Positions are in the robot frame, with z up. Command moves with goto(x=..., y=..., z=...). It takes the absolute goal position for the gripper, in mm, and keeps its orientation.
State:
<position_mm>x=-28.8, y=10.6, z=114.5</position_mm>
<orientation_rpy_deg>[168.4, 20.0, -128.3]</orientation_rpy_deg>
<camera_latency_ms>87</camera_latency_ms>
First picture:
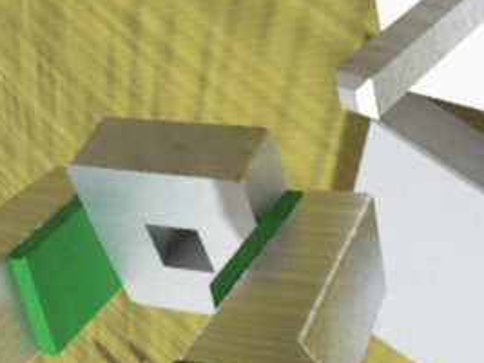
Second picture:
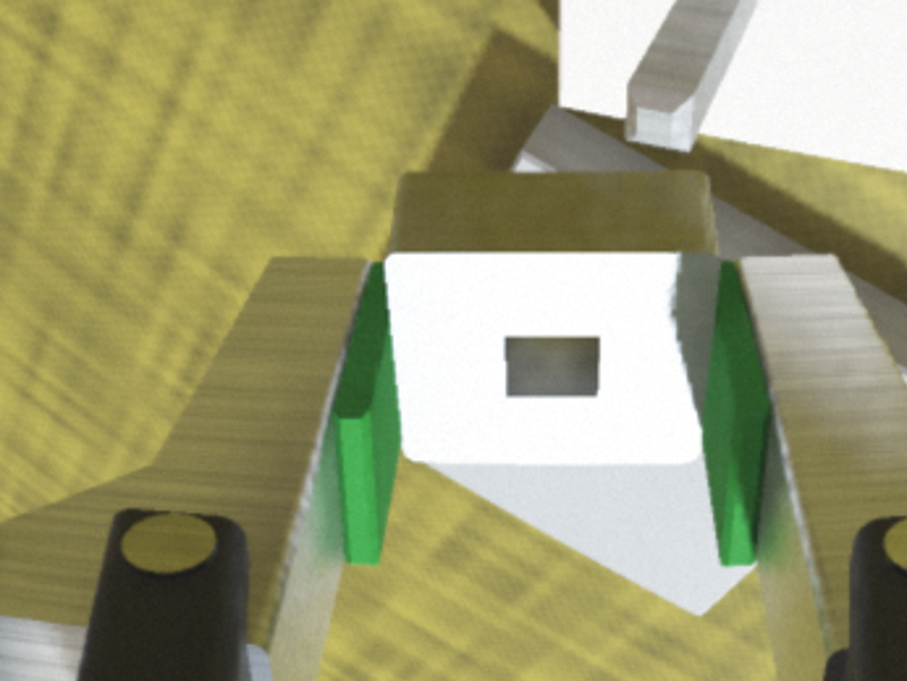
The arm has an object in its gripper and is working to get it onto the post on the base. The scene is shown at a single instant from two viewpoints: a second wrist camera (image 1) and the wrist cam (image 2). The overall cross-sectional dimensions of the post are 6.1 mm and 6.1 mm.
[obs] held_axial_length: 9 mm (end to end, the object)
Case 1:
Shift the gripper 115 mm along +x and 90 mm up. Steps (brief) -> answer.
Now at x=-28.8, y=10.6, z=114.5
Move by x=115.0, y=0.0, z=90.0
x: -28.8 + 115.0 = 86.2
y: 10.6 + 0.0 = 10.6
z: 114.5 + 90.0 = 204.5
Answer: goto(x=86.2, y=10.6, z=204.5)

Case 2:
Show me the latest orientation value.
[168.4, 20.0, -128.3]
